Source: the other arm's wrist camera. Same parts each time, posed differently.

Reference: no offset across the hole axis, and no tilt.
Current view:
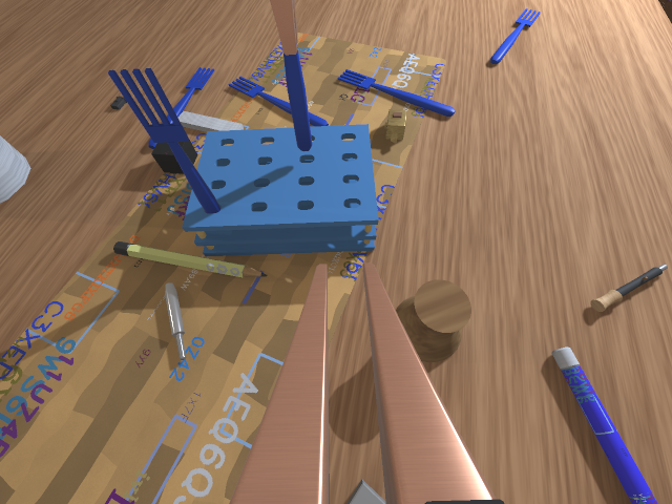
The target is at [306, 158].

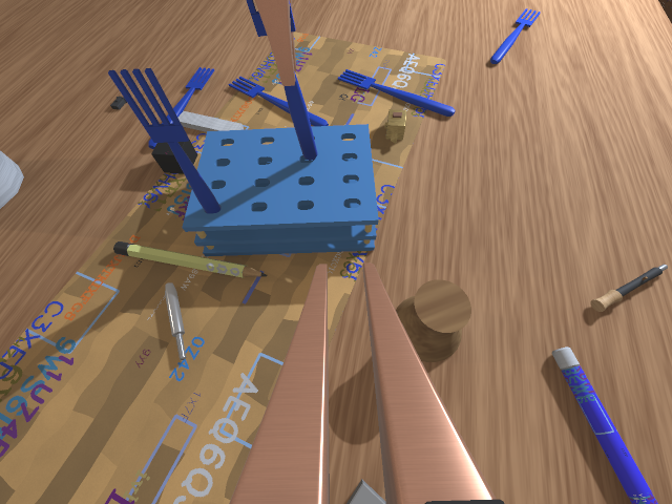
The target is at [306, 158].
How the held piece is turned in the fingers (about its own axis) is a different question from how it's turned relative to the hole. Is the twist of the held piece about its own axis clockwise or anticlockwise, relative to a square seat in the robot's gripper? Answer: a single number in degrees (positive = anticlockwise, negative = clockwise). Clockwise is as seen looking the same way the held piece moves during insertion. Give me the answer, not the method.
0
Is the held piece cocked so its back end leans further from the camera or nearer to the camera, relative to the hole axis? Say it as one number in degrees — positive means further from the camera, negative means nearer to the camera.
-7
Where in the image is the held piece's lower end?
[311, 158]
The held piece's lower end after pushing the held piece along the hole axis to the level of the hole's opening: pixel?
[311, 158]
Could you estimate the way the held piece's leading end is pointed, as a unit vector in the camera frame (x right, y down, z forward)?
[0.11, 0.37, 0.92]

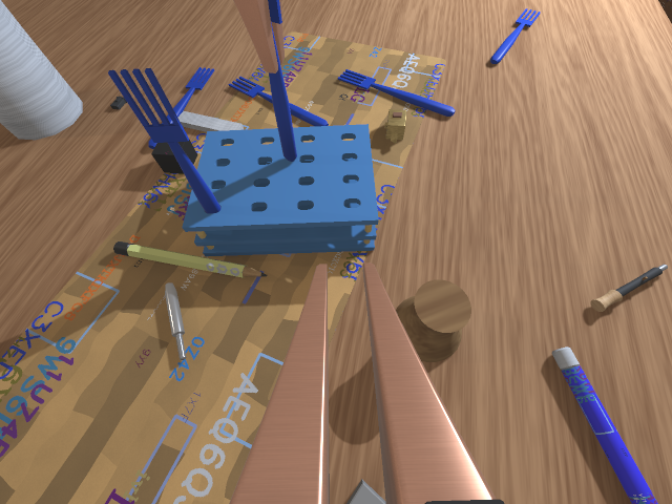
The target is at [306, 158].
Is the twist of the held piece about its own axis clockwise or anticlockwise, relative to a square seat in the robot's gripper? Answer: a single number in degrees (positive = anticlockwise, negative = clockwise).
-11
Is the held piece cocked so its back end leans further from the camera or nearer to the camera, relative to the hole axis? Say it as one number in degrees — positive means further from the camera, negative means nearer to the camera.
0
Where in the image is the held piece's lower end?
[290, 159]
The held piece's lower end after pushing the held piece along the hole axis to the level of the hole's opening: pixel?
[290, 159]
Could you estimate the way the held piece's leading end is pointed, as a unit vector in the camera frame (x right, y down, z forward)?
[0.02, 0.49, 0.87]

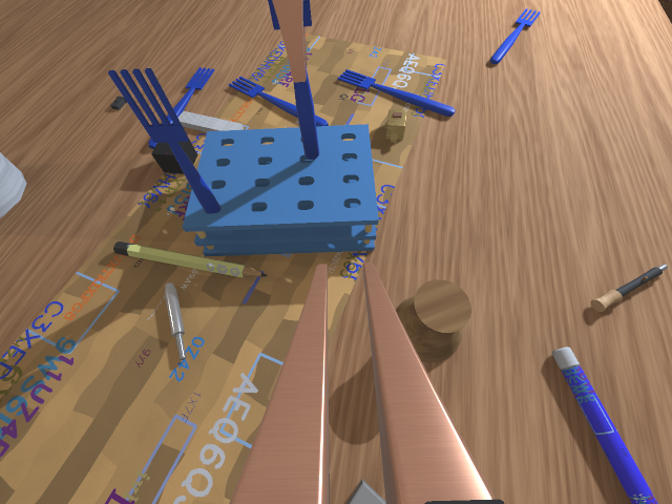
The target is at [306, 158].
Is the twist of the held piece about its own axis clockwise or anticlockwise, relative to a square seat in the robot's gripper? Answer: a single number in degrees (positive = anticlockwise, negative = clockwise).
5
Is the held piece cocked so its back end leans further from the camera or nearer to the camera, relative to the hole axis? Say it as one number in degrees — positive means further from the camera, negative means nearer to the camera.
-6
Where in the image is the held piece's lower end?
[312, 157]
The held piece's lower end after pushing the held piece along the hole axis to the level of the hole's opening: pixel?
[312, 158]
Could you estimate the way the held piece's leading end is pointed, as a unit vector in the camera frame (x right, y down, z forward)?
[0.04, 0.40, 0.92]

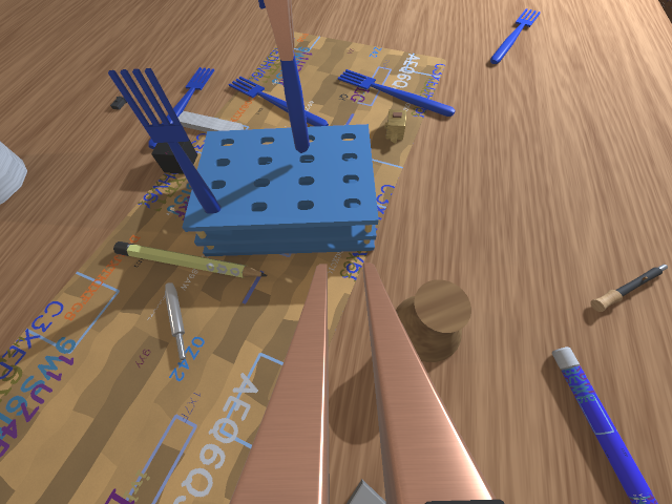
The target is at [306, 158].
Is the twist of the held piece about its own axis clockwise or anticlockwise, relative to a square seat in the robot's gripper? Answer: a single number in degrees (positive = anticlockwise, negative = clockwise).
28
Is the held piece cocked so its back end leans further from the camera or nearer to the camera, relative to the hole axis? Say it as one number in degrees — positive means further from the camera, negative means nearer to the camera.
-2
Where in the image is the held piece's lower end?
[303, 150]
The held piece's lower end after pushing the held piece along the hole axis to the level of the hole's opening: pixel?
[304, 158]
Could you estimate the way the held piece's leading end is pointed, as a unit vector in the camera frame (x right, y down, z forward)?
[0.04, 0.46, 0.89]

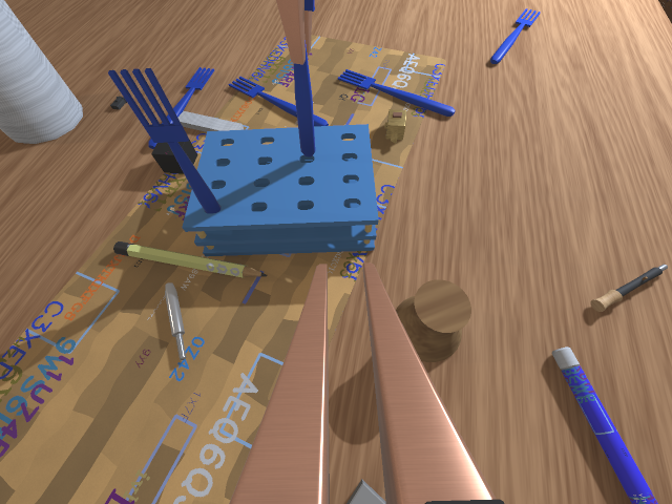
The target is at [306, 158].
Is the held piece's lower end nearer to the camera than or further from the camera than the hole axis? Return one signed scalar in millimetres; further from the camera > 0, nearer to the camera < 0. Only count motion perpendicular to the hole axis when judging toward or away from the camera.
0
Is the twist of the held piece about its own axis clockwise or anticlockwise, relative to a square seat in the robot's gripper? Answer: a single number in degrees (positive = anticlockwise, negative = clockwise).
0
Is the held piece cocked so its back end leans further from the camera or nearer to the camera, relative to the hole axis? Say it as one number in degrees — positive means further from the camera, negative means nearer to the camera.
0
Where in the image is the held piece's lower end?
[308, 154]
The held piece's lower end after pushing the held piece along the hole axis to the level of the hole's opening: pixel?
[308, 158]
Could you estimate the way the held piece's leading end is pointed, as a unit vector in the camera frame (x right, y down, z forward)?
[0.00, 0.50, 0.86]

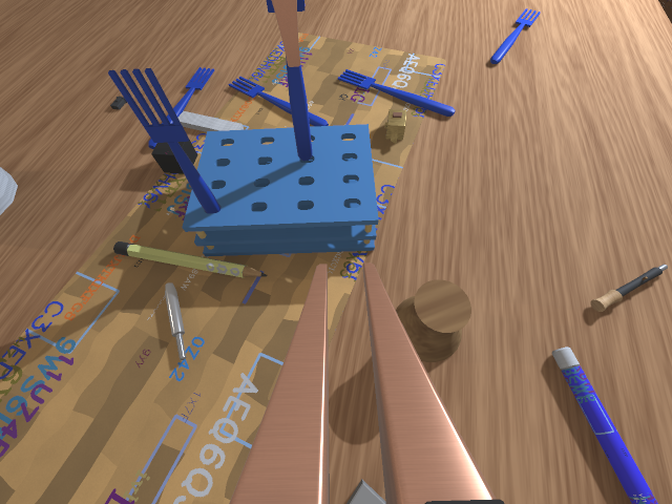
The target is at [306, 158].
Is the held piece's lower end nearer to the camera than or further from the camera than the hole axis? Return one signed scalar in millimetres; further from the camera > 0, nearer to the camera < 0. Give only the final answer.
-2
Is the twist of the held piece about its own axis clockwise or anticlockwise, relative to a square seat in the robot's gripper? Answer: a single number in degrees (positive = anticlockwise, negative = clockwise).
-4
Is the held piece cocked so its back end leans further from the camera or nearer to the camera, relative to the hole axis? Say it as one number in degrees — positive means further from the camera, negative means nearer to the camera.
3
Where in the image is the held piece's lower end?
[305, 158]
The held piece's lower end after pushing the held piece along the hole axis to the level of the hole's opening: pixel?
[306, 160]
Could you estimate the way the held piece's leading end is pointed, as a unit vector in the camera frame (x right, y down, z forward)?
[0.03, 0.54, 0.84]

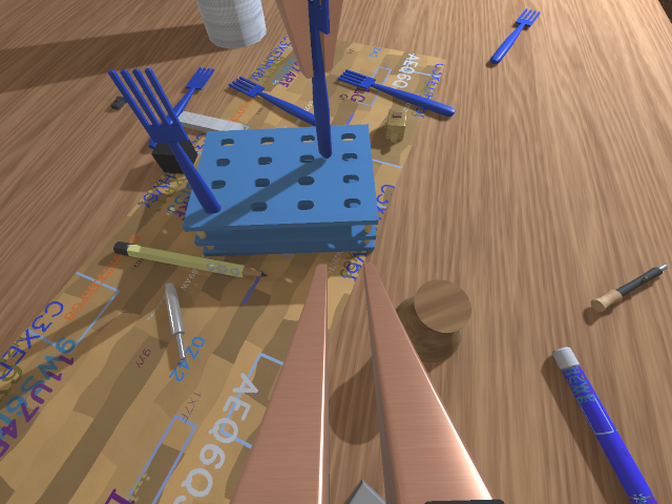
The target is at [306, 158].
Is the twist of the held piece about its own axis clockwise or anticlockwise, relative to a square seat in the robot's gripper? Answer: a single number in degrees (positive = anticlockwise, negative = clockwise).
20
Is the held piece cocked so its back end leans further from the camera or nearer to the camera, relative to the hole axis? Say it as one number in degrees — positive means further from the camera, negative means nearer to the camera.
-7
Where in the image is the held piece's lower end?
[325, 155]
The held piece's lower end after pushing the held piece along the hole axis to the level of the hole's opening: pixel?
[325, 157]
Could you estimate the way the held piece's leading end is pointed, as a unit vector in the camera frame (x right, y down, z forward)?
[0.04, 0.38, 0.93]
